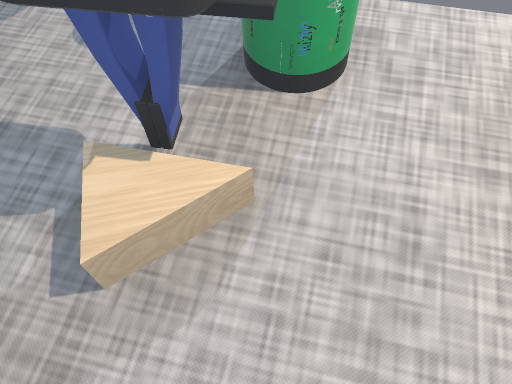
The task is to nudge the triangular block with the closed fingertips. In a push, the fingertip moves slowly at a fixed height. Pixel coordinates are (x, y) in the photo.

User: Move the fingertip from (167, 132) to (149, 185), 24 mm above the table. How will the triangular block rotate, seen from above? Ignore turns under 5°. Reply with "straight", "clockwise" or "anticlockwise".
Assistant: straight
